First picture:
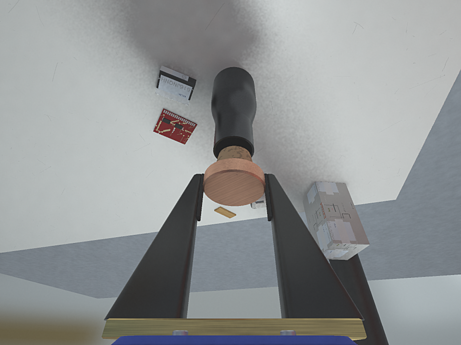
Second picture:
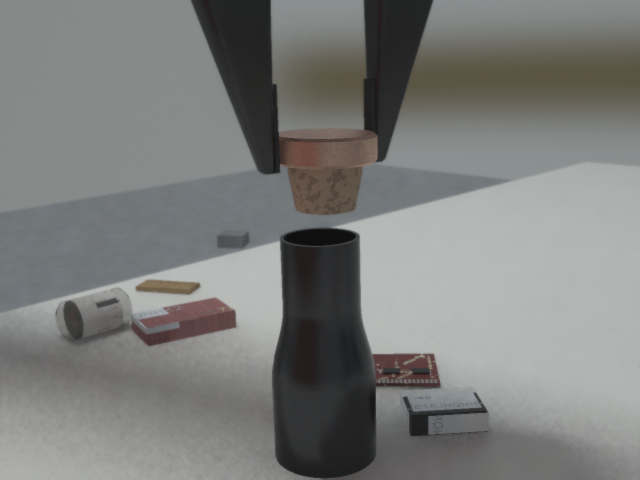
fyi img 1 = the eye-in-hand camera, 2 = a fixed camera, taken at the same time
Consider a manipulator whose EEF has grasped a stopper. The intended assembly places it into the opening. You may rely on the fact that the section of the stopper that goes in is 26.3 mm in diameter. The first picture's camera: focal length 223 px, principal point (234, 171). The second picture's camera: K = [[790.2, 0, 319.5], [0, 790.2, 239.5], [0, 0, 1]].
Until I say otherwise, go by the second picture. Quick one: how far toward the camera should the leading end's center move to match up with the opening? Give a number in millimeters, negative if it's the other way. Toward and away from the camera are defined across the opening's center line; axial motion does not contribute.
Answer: -5.6
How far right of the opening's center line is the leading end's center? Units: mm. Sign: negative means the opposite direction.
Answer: 2.3
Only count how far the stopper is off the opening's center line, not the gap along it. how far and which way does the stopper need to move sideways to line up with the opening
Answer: 2.3 mm left
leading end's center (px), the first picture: (234, 157)
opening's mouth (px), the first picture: (233, 151)
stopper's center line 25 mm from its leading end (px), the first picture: (234, 188)
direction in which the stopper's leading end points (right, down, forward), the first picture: [0.01, -0.77, 0.64]
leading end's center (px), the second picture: (325, 208)
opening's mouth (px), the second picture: (319, 236)
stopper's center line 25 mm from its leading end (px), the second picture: (324, 138)
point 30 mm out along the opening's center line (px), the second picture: (317, 155)
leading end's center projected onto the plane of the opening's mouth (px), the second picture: (326, 240)
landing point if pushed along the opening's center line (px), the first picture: (234, 145)
